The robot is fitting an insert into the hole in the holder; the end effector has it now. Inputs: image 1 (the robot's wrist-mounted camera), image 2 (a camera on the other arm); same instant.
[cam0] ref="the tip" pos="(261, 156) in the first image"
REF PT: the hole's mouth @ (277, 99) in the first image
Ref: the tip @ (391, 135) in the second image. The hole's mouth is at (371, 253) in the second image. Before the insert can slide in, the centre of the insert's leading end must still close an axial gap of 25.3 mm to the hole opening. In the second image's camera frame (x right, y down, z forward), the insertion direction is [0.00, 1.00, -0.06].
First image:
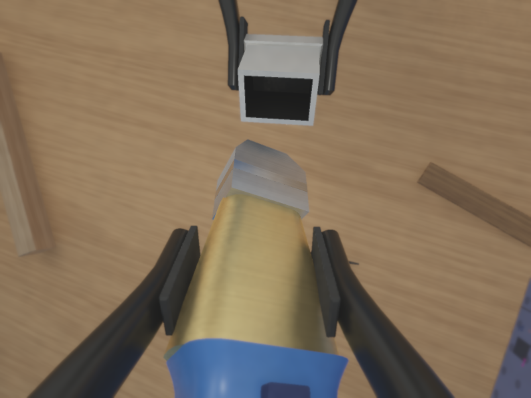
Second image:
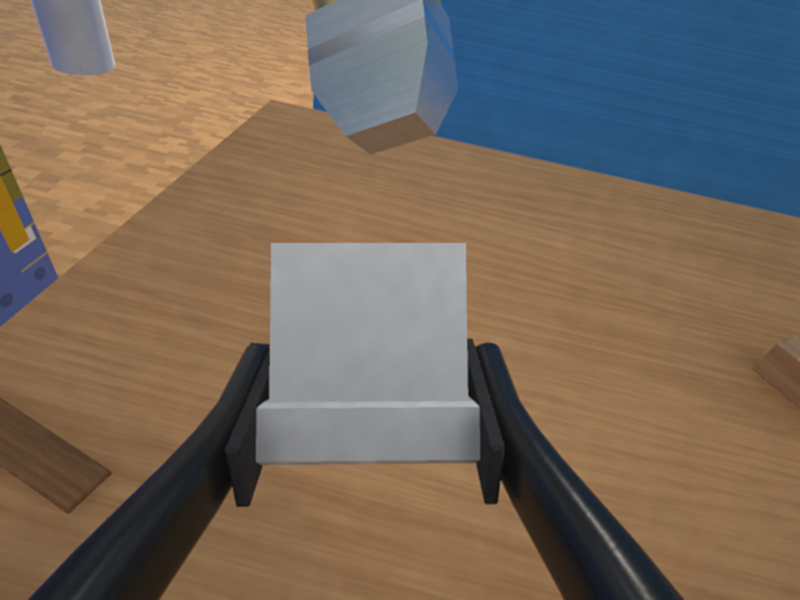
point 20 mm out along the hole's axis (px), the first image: (272, 127)
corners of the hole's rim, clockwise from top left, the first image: (243, 75), (313, 78), (308, 121), (245, 117)
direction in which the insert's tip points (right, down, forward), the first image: [0.01, -0.77, 0.64]
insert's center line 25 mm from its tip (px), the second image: (379, 23)
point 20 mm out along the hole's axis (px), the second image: (371, 144)
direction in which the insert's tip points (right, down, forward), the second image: [0.10, 0.98, -0.15]
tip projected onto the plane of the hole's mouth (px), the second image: (391, 260)
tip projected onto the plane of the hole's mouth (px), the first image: (268, 118)
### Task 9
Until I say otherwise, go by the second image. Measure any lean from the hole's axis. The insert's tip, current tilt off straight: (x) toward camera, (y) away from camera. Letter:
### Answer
x
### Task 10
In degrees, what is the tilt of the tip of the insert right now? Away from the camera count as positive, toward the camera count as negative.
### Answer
-5.3°
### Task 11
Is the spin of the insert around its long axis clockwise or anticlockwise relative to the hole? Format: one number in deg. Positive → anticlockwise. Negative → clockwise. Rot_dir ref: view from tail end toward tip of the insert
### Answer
-26.0
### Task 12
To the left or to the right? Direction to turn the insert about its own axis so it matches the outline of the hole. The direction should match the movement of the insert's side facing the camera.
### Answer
right
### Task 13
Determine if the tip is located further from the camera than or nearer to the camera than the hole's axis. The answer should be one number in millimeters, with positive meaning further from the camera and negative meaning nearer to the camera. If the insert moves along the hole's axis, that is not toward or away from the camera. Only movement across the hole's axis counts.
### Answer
+8.9
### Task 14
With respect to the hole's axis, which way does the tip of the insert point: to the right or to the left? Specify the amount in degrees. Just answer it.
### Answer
right, 5.3°
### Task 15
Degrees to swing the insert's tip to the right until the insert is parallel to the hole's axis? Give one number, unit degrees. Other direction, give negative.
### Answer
-5.3
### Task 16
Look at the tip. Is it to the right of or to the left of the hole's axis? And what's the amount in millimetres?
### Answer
right, 3.7 mm
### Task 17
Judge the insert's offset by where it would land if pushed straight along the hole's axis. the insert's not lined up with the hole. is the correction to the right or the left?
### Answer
to the left
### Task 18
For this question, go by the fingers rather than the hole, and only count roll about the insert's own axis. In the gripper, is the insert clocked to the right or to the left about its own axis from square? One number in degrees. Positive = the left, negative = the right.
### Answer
+26.0
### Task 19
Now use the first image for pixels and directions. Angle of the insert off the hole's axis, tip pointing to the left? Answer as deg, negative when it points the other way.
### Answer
+6.1
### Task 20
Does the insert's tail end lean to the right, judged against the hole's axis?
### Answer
yes
